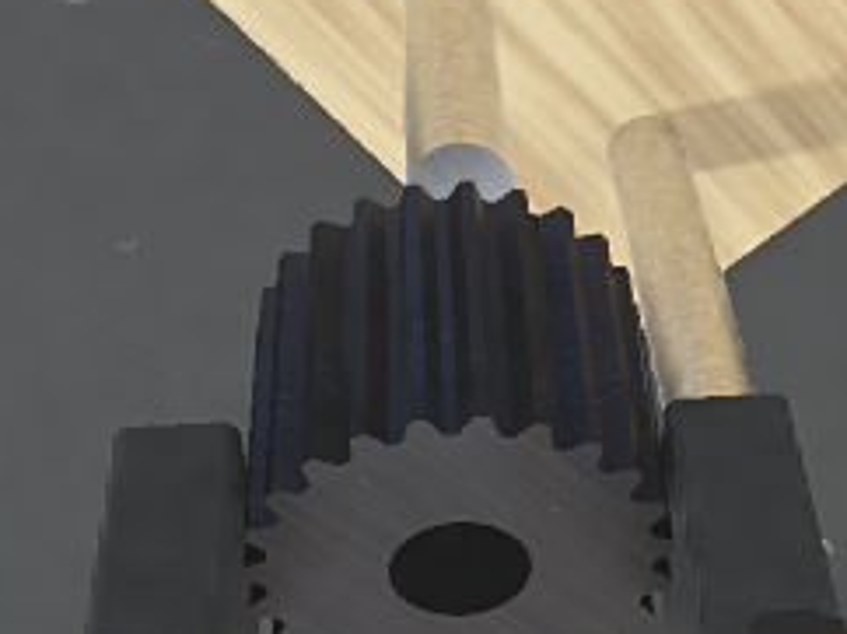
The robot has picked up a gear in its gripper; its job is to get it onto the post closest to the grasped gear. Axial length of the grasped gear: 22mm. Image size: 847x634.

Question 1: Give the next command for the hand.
Tilt the gear's tail end 9.0° towards the camera, pivoting on its leading end. Shift the gear 1.6 mm right. Then guide it straight on.

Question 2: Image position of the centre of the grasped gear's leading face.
[448, 328]

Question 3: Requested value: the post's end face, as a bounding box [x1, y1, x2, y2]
[406, 142, 514, 235]

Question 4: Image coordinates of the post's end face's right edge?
[514, 186]

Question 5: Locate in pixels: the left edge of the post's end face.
[406, 193]

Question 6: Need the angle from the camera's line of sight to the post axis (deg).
30.4

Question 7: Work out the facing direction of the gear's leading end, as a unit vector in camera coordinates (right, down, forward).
[-0.06, -0.60, 0.79]

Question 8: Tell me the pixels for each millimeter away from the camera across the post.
10.6

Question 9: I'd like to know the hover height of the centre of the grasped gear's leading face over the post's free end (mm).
19.2

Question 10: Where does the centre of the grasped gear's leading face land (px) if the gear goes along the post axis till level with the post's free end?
[441, 194]

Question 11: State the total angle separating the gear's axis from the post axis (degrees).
9.0
